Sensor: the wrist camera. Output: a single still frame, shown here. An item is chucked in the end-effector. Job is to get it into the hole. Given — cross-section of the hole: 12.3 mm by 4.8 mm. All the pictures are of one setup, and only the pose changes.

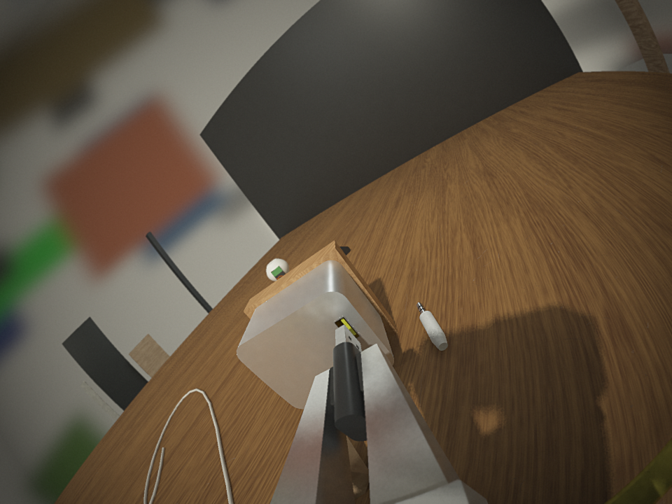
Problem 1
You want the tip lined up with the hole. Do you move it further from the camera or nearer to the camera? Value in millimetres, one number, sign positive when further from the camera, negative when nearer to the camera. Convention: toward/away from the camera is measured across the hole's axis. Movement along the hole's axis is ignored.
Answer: 0.0
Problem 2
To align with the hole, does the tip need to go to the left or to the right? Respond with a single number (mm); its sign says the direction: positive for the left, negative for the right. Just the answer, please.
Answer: 0.0
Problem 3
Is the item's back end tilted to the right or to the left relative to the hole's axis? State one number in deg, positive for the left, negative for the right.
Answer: 0
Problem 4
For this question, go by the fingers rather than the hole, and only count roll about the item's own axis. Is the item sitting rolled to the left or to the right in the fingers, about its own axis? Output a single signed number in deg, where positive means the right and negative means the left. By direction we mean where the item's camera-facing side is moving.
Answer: 0
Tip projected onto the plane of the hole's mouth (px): (347, 329)

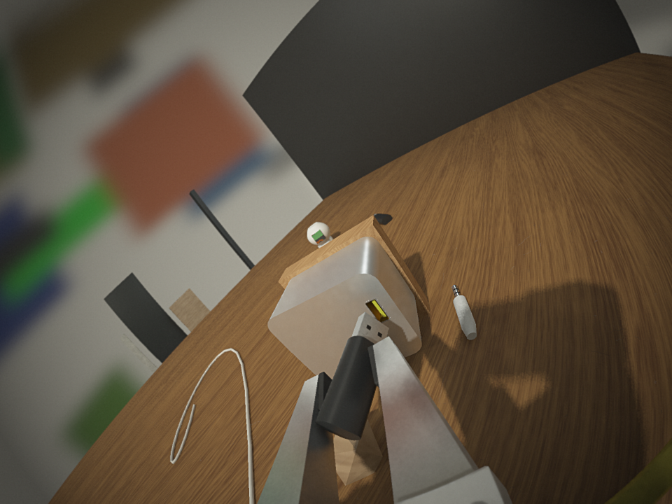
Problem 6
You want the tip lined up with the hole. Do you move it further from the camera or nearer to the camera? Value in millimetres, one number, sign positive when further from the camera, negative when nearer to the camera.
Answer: 2.1
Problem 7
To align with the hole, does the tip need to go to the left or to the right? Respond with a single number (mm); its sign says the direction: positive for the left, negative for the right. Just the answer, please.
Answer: -1.2
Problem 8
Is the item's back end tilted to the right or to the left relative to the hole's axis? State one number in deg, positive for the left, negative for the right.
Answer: 10
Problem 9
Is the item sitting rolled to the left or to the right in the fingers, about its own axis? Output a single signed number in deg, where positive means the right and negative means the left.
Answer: -21
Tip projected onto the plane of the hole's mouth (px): (374, 307)

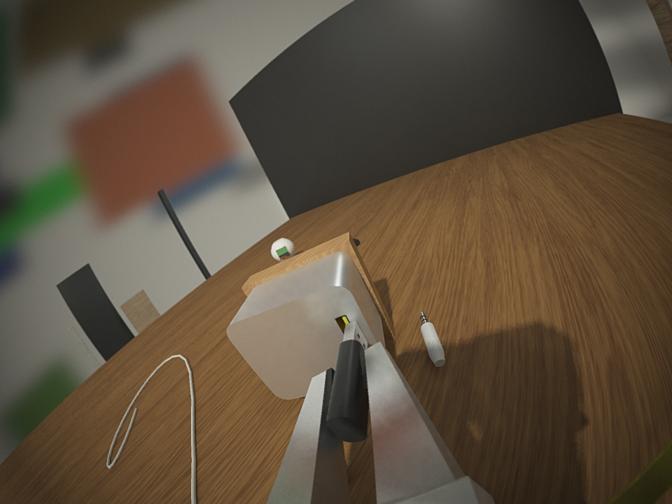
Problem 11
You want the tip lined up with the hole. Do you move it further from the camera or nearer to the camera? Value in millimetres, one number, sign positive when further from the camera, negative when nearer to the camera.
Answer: -2.3
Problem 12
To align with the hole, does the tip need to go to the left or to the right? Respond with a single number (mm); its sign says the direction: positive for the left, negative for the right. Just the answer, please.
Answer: 4.0
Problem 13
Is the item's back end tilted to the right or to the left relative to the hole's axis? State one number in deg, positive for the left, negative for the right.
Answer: 3
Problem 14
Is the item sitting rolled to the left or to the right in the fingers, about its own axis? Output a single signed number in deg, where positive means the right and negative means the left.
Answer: 9
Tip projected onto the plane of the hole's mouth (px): (356, 332)

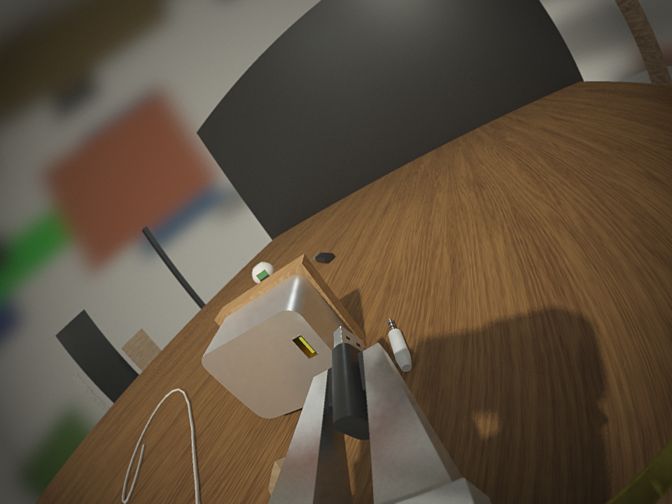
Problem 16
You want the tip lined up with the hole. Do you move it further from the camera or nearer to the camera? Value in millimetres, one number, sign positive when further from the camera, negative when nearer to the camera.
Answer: 7.0
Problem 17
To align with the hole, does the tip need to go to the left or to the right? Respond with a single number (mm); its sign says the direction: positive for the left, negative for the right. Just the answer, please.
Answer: 17.6
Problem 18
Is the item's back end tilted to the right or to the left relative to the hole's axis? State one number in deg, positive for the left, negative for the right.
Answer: 0
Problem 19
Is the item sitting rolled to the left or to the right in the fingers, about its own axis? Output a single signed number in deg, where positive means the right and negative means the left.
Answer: -15
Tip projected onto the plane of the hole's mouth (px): (348, 334)

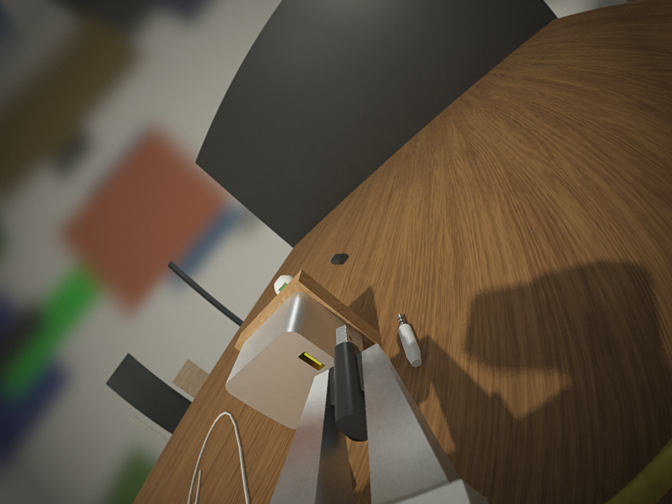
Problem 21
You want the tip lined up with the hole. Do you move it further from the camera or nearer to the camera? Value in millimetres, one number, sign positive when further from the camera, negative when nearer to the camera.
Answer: 16.7
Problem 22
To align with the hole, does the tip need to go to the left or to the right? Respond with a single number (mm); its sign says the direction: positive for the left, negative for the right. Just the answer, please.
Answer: 14.8
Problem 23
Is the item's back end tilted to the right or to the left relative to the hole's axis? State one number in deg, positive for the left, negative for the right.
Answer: -1
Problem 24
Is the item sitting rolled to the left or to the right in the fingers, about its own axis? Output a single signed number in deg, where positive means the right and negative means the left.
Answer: 5
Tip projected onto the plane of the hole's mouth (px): (347, 332)

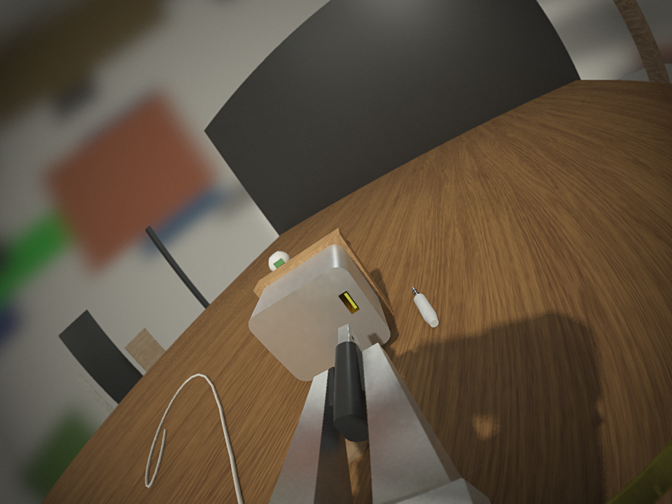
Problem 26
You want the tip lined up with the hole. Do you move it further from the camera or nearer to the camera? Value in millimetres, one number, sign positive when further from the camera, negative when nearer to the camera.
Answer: -2.2
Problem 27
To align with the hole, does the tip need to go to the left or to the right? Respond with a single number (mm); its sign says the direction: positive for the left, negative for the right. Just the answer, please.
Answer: -1.7
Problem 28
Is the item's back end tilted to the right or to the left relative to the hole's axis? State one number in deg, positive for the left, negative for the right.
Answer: 2
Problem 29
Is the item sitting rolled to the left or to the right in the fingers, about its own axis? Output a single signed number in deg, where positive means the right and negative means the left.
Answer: 9
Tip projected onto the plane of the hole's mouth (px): (346, 307)

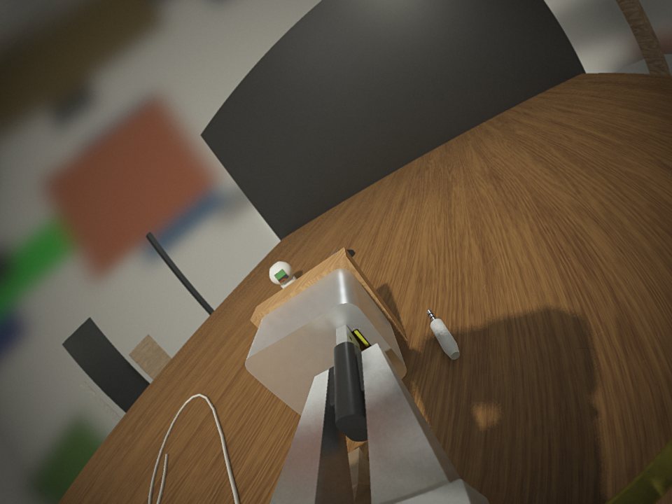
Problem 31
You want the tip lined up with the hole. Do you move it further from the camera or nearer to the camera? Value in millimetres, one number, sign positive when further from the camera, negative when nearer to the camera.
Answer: 3.1
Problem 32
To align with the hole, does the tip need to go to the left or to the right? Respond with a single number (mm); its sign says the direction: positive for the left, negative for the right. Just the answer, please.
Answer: -4.8
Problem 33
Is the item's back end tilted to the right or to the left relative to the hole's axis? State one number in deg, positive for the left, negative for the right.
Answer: 0
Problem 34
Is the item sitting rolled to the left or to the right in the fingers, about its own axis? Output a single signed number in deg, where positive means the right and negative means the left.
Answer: 5
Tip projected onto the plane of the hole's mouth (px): (347, 336)

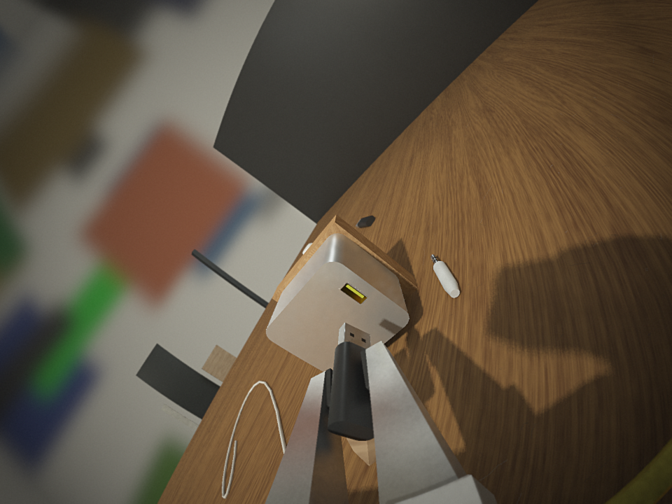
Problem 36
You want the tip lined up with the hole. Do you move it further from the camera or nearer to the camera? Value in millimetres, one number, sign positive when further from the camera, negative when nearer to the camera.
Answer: -5.2
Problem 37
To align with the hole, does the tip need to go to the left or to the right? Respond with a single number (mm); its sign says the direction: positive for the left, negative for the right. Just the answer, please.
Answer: 0.3
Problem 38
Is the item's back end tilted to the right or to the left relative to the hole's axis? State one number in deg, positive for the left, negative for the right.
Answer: 0
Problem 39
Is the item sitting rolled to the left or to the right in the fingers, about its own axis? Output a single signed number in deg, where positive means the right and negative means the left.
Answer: -24
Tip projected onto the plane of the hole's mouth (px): (354, 303)
